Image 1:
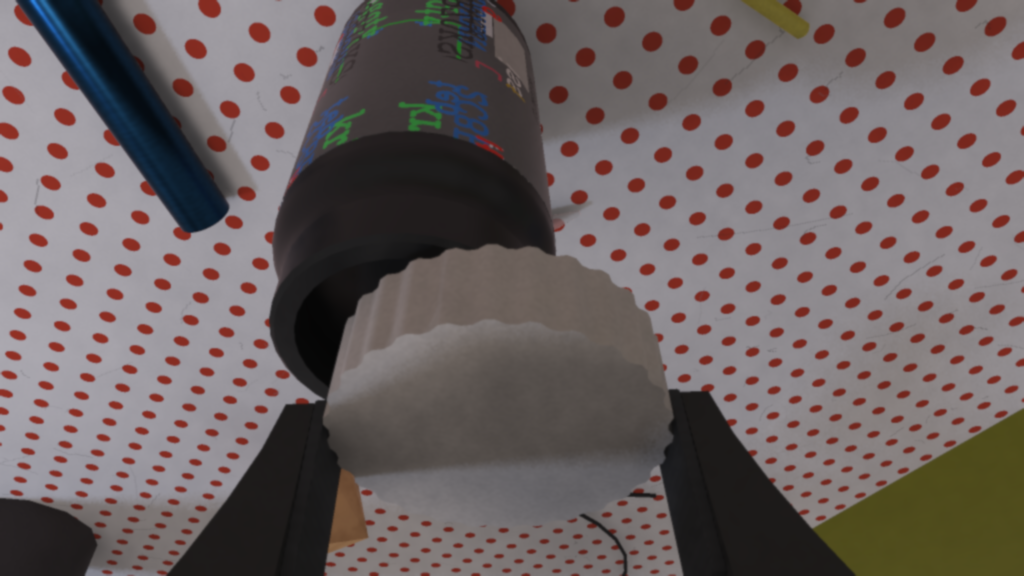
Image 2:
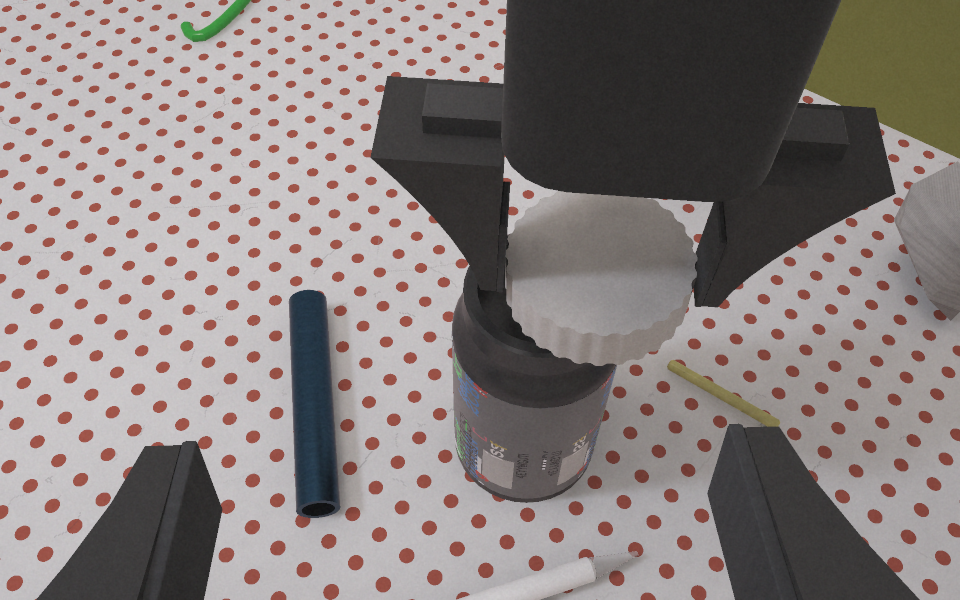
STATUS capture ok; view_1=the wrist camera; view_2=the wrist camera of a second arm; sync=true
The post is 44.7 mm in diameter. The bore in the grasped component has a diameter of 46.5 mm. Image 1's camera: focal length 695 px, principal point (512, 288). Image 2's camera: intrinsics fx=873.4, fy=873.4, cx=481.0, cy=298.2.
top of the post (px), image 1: (409, 343)
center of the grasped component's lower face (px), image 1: (500, 366)
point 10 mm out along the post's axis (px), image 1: (404, 392)
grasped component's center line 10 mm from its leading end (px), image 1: (499, 416)
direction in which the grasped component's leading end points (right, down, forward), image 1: [0.01, -0.68, 0.74]
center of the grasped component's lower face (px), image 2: (596, 287)
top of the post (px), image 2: (542, 288)
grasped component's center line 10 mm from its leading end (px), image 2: (599, 265)
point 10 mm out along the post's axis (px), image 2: (544, 267)
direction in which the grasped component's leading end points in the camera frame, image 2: [0.03, 0.58, 0.82]
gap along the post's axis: 4 mm
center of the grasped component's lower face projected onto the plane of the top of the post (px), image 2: (594, 296)
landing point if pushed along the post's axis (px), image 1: (499, 347)
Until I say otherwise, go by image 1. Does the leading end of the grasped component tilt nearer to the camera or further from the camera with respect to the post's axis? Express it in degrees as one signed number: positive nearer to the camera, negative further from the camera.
0.0
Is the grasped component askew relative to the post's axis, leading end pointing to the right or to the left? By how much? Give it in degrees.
2.4 degrees right
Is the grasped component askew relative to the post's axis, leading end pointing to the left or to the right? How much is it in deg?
2.4 degrees right
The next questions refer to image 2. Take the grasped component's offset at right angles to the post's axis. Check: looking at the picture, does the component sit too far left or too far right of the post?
Too far right
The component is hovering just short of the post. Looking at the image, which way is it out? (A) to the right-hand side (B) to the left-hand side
A
